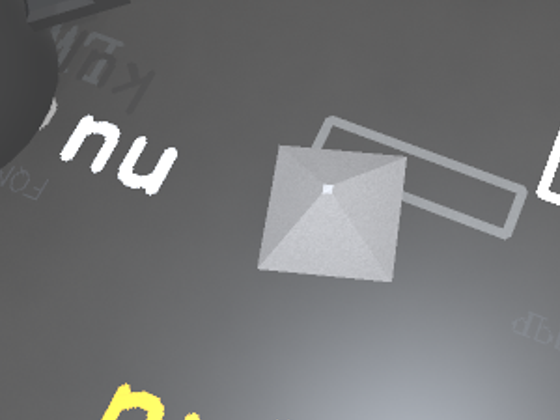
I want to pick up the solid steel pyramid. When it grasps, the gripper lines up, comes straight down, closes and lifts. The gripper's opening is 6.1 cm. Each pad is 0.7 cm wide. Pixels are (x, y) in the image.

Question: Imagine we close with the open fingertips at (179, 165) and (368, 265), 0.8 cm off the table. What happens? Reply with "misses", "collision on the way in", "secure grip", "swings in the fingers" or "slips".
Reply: slips
